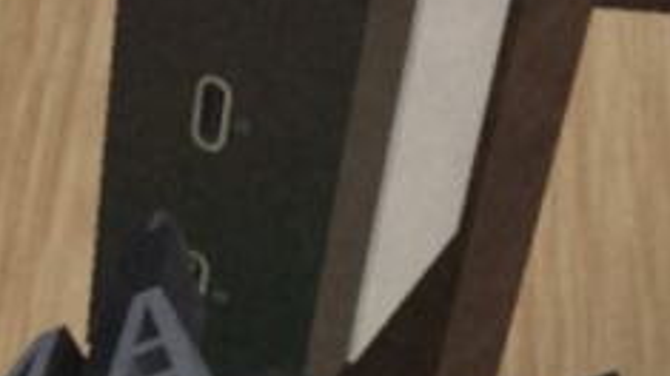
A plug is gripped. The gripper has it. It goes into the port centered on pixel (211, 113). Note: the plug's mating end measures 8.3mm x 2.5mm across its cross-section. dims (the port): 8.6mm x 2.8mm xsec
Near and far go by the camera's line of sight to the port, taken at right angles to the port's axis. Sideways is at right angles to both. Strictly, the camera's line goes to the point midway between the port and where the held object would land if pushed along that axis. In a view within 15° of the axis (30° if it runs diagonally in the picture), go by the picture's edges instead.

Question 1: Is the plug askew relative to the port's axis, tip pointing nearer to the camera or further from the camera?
Further
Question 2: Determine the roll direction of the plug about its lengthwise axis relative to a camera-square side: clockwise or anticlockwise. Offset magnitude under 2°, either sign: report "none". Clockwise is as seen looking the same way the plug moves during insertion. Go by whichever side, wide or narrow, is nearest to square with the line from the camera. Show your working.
Across its tip, its midline runs from (163, 246) to (185, 239)
Square to the camera, that would run from (162, 239) to (185, 245)
So it's rolled about 34° anticlockwise
Answer: Anticlockwise
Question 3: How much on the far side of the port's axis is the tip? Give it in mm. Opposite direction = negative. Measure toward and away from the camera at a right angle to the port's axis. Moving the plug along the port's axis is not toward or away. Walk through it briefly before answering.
Tip at (174, 242), port at (211, 113)
Gap along the axis ≈ 24.9 mm
Pushed straight in, it lands at (283, 119)
Its miss has a component of 43.5 px nearer to the camera
Scale that way ≈ 6.89 px/mm
Offset = 43.5 / 6.89 = 6.3 mm
Answer: -6.3
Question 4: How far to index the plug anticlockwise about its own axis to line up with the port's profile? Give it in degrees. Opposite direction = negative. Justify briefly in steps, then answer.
Across its tip, its midline runs from (163, 246) to (185, 239)
Matched to the port, that would run from (162, 240) to (185, 244)
So it's rolled about 29° anticlockwise
Answer: -29
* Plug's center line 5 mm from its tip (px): (167, 265)
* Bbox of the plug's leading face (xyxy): [152, 208, 195, 276]
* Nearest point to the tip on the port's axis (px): (101, 234)
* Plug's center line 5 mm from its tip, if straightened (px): (151, 268)
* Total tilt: 22°
